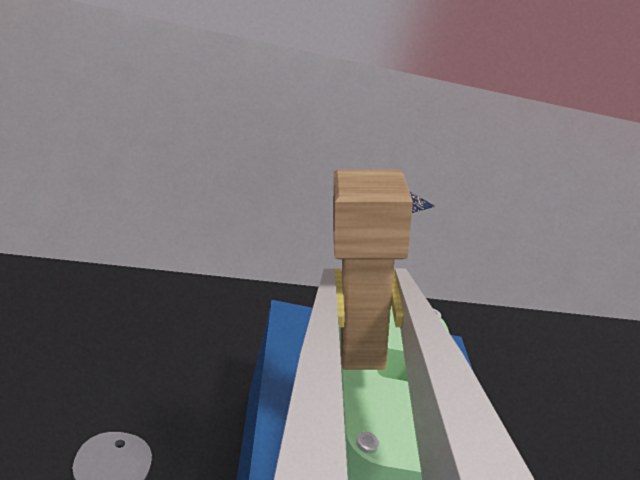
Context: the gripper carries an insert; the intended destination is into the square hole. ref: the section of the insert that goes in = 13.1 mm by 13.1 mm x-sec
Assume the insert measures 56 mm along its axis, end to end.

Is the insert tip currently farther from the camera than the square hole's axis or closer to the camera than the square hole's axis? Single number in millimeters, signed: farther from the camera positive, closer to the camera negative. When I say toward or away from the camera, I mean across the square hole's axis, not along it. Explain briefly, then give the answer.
Lower end at (362, 354), square hole at (397, 364)
Gap along the axis ≈ 9.7 mm
Pushed straight in, it lands at (354, 378)
Its miss has a component of 30.1 px closer to the camera
Scale that way ≈ 2.01 px/mm
Offset = 30.1 / 2.01 = 15.0 mm
Answer: -15.0

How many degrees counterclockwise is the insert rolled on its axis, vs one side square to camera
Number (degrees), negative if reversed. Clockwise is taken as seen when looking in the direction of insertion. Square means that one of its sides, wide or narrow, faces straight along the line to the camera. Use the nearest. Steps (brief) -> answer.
Across its lower end, its midline runs from (340, 354) to (384, 354)
Square to the camera, that would run from (340, 353) to (384, 356)
So it's rolled about 6° counterclockwise
Answer: 6

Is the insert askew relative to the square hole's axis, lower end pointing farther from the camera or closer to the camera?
Farther

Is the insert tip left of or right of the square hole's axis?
Left

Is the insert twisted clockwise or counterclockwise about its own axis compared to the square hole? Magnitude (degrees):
0 degrees
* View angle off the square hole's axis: 53 degrees
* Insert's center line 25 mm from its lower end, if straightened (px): (387, 286)
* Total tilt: 14 degrees
